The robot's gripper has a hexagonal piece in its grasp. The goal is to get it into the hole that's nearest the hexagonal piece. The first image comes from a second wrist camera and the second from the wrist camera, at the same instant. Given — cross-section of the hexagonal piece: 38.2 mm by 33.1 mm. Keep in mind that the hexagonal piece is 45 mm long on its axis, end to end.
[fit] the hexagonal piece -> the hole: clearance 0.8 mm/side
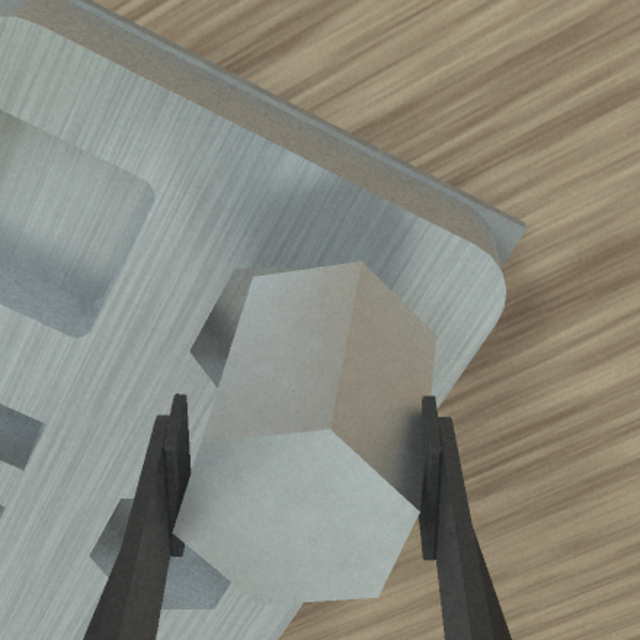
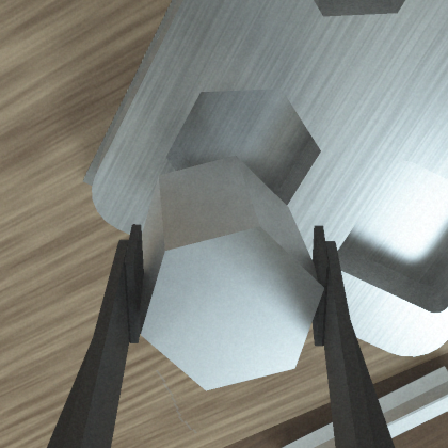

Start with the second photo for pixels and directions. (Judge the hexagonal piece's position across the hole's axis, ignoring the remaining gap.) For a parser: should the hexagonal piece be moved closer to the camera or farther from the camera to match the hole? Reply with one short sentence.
It should be moved closer to the camera.
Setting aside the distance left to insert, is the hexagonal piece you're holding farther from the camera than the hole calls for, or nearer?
Farther
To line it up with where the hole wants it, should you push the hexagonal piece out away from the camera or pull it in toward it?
Pull in
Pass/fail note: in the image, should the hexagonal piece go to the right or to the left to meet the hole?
To the right
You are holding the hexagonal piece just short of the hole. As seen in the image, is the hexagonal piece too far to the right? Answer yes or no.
No
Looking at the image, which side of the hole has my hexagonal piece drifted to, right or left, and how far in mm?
Left, 7.3 mm
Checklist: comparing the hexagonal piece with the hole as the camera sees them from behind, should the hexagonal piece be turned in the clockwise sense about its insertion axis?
Yes
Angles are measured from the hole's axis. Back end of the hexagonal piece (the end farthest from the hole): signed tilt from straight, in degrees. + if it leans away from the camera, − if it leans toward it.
-6°
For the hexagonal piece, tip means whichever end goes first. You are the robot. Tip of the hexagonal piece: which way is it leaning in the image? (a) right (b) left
b
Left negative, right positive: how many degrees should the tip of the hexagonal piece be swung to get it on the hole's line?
6°
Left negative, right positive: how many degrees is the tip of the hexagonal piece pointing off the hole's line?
-6°
